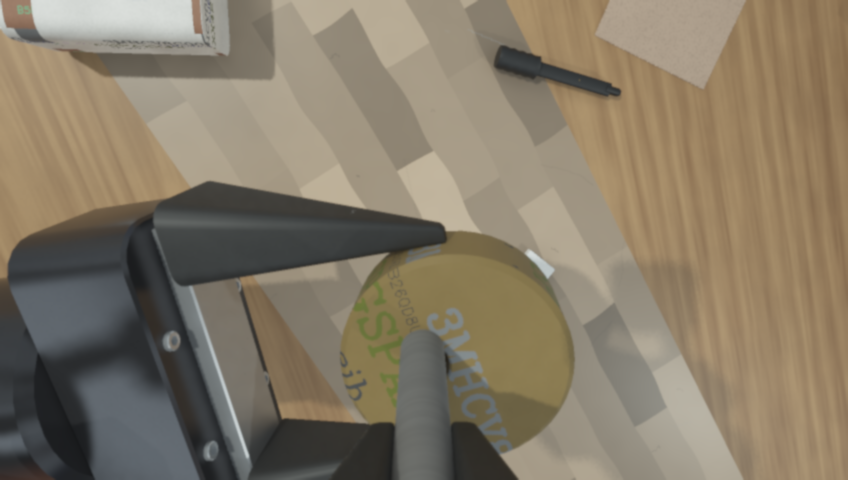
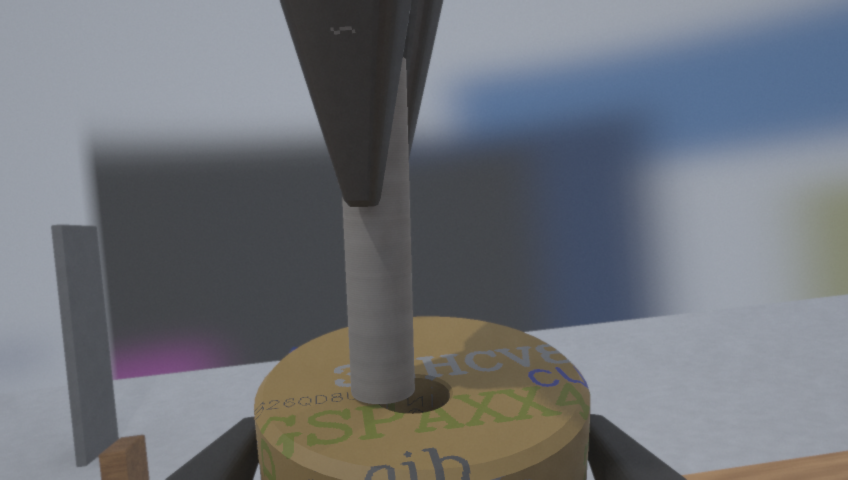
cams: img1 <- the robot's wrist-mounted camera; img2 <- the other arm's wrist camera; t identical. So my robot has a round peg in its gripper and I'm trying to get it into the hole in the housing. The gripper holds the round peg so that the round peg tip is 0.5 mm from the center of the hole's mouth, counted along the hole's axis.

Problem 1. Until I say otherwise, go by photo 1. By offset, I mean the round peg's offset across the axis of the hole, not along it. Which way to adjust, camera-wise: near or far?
Far.
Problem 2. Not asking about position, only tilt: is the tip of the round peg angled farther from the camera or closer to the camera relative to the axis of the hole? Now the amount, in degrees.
Farther, 1°
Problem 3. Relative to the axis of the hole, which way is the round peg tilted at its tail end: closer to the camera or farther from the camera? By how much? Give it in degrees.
Closer, 1°
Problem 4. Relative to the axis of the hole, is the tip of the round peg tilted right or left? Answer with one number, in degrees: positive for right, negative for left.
-4
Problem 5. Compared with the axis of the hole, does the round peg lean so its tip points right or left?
Left
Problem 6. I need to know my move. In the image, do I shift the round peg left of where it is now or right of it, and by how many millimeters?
Right of it, 1 mm
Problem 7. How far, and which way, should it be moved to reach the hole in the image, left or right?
1 mm right
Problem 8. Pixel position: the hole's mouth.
(425, 366)
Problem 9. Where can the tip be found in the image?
(422, 349)
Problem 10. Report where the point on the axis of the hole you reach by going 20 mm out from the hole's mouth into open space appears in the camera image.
(419, 415)
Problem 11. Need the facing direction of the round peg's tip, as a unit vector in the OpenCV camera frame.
[-0.01, -0.29, 0.96]
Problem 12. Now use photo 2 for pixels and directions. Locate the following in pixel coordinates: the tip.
(383, 389)
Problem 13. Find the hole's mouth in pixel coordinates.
(413, 392)
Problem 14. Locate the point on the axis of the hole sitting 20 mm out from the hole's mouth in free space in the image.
(410, 277)
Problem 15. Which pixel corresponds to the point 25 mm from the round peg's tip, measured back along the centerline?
(377, 242)
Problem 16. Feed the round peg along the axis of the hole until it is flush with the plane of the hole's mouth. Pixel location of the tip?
(383, 392)
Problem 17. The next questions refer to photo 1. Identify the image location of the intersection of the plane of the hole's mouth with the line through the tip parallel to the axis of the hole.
(422, 348)
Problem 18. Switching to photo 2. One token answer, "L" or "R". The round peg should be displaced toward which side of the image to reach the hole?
R
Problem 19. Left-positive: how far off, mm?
5 mm
